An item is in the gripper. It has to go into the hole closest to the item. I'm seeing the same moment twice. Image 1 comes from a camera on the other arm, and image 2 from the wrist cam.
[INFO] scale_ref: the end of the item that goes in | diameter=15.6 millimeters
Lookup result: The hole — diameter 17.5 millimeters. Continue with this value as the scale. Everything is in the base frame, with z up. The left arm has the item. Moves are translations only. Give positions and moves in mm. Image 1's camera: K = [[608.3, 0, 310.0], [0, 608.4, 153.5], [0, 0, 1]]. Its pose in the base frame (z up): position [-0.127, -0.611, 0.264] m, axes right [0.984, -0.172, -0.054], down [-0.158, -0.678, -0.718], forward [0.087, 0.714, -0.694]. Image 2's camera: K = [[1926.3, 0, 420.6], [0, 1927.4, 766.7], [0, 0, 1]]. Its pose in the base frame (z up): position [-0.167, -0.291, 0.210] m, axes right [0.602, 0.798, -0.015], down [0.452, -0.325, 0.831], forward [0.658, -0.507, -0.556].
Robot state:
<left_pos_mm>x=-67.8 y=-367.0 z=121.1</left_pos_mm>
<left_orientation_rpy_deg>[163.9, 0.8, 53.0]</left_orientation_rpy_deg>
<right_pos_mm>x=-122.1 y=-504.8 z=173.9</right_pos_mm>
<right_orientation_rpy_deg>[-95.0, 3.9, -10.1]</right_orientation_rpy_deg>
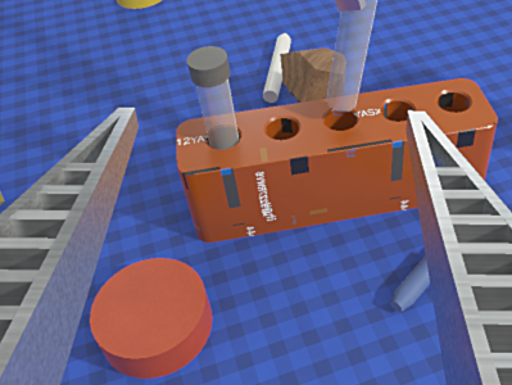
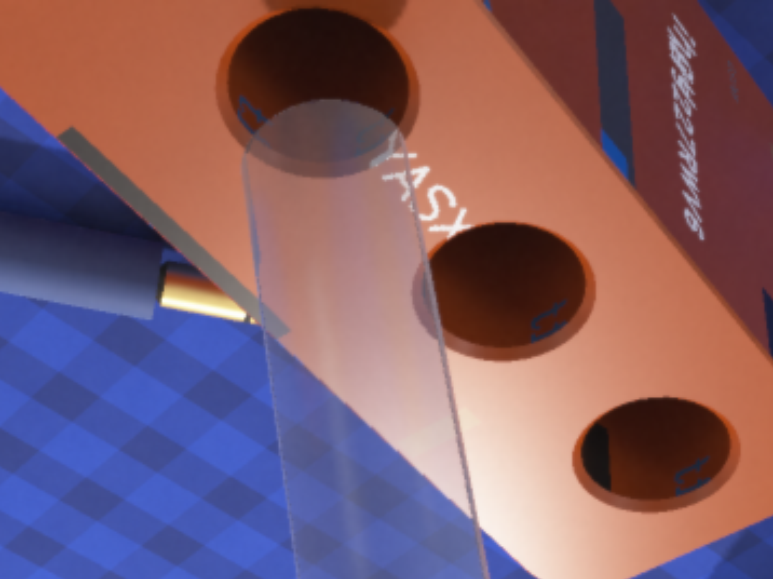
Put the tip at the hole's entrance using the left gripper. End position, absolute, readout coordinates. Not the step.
x=-68.3 y=-367.7 z=112.0
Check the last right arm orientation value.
[-95.0, 3.9, -10.1]
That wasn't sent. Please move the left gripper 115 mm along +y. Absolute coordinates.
x=-67.8 y=-252.0 z=121.1
